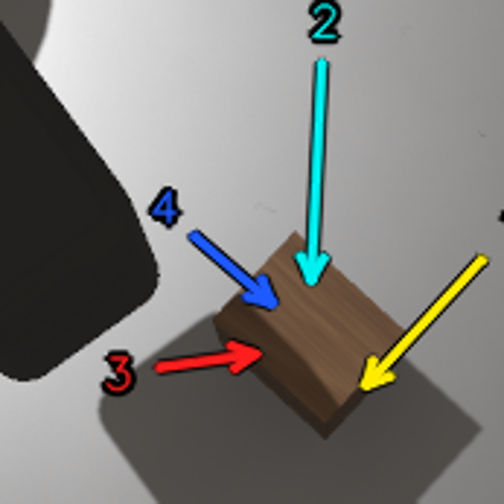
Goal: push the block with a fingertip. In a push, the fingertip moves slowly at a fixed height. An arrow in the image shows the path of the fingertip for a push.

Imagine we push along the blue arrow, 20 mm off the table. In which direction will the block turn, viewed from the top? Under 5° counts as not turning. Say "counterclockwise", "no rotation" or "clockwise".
no rotation
